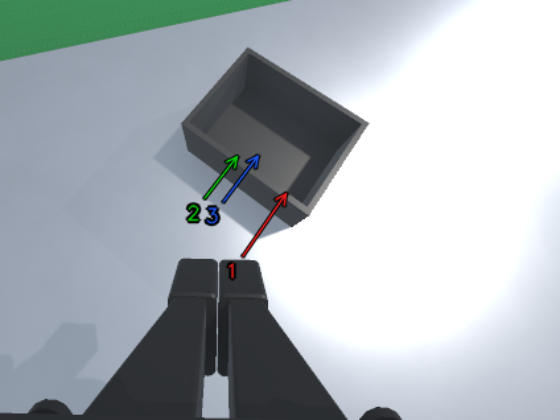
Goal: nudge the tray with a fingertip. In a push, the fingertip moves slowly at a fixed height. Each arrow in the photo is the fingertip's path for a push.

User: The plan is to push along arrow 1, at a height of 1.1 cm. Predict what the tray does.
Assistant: It slides, and turns counterclockwise by about 20° (seen from above).
